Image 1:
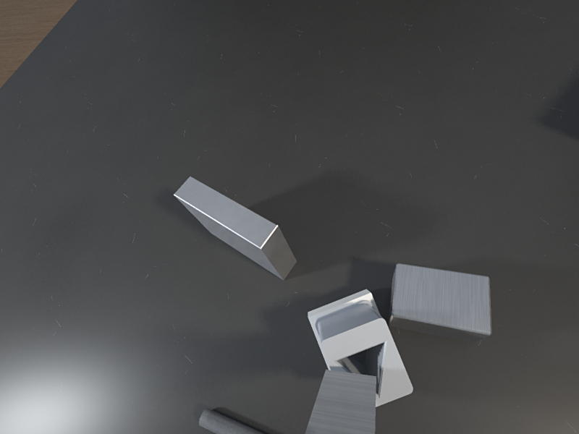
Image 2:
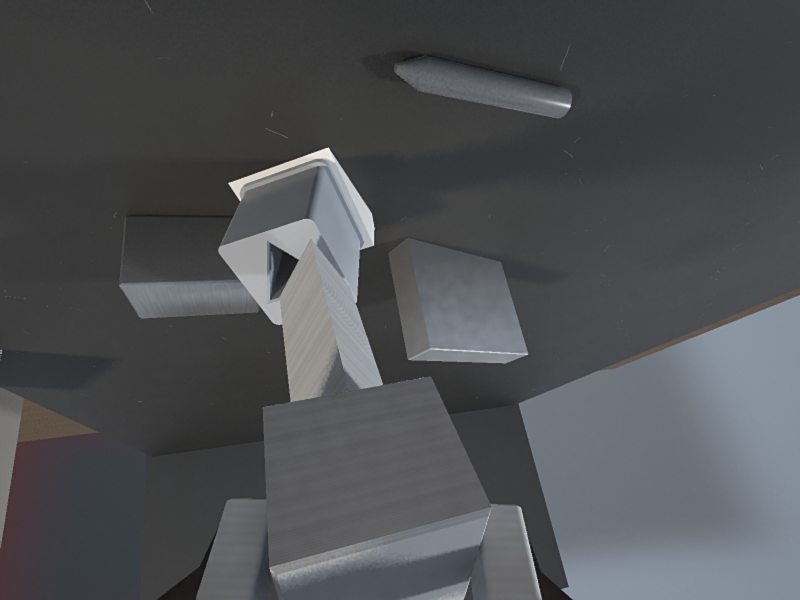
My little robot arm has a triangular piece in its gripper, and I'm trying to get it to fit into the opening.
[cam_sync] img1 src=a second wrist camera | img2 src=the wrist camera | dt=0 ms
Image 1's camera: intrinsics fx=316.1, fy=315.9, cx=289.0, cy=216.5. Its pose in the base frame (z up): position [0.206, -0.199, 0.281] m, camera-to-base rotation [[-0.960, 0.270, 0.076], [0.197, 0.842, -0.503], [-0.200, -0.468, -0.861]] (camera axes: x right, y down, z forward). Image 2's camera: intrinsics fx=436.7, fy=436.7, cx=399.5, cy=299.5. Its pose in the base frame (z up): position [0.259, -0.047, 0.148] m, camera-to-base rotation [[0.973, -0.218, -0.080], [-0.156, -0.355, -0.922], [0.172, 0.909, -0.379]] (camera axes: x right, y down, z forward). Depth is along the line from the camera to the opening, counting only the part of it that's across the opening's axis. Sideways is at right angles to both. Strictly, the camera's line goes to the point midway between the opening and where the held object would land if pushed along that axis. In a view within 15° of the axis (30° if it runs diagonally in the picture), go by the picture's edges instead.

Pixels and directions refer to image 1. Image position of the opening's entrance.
(366, 366)
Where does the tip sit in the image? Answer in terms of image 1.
(350, 386)
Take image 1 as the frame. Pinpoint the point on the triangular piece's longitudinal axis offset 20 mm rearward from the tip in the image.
(347, 408)
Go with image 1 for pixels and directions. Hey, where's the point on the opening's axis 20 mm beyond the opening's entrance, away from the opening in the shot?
(373, 380)
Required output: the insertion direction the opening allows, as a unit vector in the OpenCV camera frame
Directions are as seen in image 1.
[0.04, 0.07, 1.00]
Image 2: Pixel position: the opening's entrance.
(291, 277)
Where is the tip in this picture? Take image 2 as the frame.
(314, 275)
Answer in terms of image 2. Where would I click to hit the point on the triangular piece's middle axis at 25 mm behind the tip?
(322, 311)
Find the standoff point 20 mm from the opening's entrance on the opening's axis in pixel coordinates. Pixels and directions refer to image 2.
(284, 309)
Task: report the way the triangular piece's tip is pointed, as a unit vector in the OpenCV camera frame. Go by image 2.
[-0.27, -0.57, 0.77]
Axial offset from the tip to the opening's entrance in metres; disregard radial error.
0.0089 m
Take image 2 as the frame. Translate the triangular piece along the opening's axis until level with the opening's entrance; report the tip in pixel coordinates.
(316, 262)
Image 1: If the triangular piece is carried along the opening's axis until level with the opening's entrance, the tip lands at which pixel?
(348, 380)
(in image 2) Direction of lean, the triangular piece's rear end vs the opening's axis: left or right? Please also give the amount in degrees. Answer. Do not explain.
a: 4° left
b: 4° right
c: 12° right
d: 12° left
c
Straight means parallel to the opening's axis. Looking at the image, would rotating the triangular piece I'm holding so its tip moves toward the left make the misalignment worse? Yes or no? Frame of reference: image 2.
Yes
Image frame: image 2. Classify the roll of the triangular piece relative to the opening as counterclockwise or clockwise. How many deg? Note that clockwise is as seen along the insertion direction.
22° clockwise
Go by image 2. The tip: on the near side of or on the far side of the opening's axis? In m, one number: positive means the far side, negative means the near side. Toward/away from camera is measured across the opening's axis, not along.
-0.0110
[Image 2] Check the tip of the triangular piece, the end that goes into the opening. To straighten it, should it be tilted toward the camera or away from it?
Toward the camera
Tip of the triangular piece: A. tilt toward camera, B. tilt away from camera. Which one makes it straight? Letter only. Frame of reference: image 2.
A
